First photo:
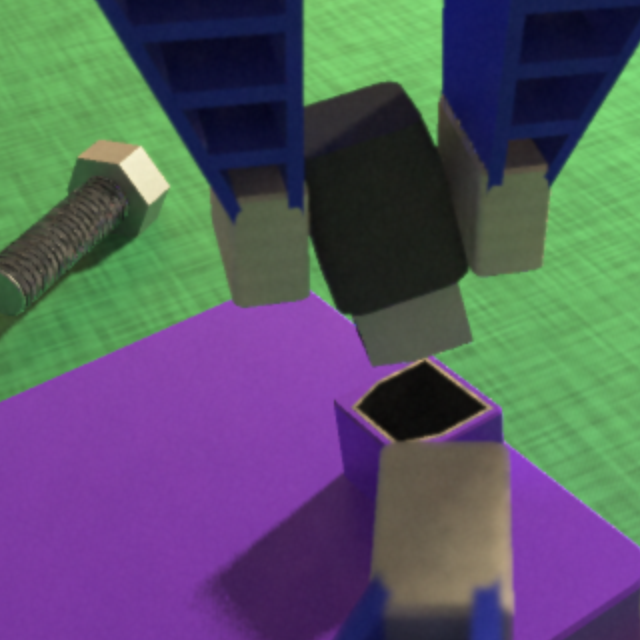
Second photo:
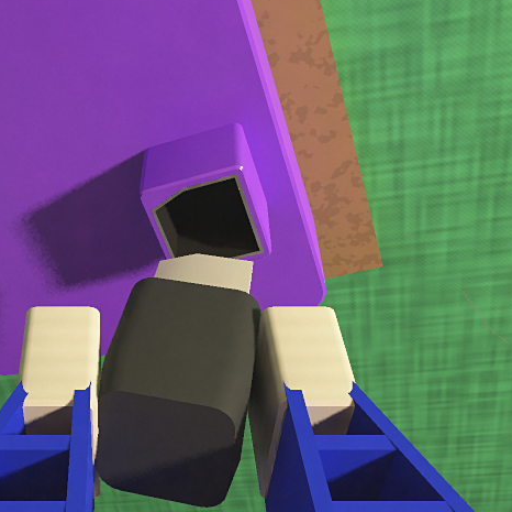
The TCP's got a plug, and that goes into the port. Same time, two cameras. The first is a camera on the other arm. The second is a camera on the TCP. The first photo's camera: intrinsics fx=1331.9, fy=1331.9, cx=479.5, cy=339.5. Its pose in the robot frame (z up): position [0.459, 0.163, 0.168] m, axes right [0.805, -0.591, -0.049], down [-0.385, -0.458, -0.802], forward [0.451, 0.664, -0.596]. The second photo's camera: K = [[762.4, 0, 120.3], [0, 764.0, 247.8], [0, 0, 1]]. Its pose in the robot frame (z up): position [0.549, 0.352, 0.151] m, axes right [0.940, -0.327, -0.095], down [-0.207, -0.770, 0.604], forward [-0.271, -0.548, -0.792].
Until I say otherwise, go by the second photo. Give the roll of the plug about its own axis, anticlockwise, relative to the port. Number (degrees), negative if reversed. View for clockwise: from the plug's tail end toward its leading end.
-21
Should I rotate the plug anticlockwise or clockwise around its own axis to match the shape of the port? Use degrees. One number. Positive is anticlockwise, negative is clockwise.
21
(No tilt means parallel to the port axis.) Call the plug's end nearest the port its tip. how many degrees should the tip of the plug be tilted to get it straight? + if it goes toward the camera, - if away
+6°
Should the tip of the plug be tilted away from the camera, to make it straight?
No
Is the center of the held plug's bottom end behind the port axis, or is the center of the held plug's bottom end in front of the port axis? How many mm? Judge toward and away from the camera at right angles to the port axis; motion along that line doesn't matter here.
2.4 mm behind
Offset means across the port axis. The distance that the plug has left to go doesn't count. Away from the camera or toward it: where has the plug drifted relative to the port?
Away from it
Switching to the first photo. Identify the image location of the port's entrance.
(416, 404)
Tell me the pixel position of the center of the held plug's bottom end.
(412, 332)
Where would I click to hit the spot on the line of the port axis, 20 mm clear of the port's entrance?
(404, 282)
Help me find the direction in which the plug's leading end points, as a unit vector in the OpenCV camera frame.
[0.21, 0.81, 0.54]
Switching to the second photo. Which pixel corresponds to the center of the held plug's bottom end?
(202, 294)
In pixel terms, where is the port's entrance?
(206, 225)
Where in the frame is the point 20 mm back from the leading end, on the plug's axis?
(179, 387)
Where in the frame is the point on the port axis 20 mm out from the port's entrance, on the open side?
(204, 311)
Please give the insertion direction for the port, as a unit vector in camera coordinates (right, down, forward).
[0.10, -0.60, 0.79]
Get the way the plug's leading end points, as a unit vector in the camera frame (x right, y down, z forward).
[0.23, -0.51, 0.83]
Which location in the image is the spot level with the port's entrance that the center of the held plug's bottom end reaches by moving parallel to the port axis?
(203, 237)
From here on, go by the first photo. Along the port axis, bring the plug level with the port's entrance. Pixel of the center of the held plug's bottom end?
(420, 414)
